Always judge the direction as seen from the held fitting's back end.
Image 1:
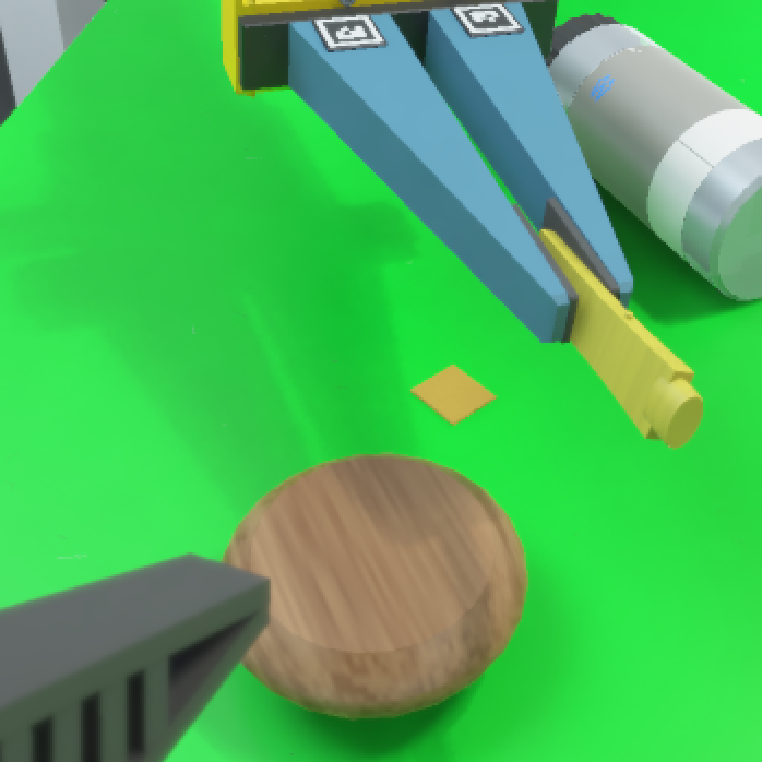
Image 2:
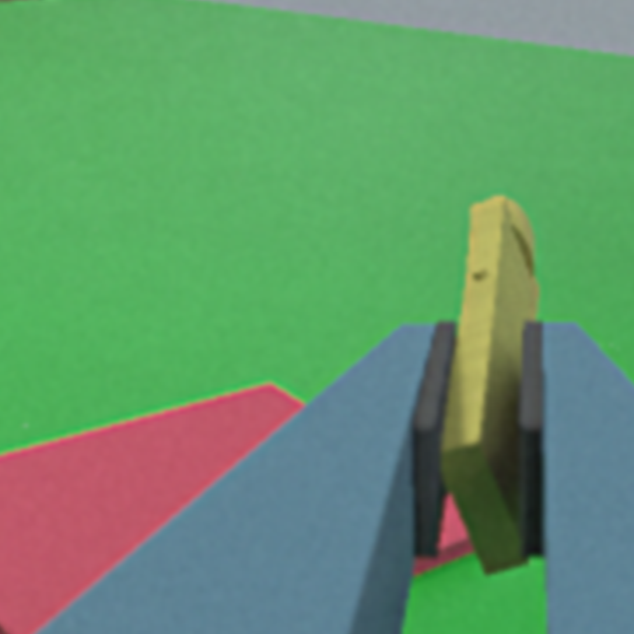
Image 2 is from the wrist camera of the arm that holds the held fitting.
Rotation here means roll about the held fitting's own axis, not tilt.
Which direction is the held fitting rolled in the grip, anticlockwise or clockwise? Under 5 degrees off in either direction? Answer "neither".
anticlockwise
